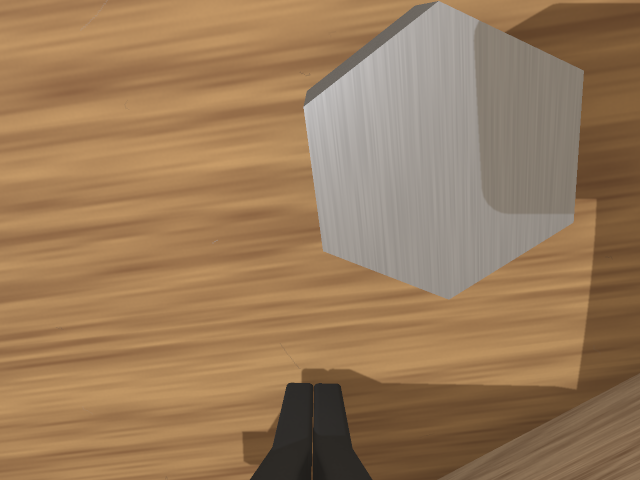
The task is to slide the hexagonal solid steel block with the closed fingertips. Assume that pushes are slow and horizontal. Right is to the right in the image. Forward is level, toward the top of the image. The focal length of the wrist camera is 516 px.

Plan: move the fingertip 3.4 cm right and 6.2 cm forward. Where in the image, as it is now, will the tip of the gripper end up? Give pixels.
(458, 198)

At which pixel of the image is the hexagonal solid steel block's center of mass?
(432, 152)

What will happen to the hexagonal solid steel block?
It slides, and turns counterclockwise by about 30° (seen from above).
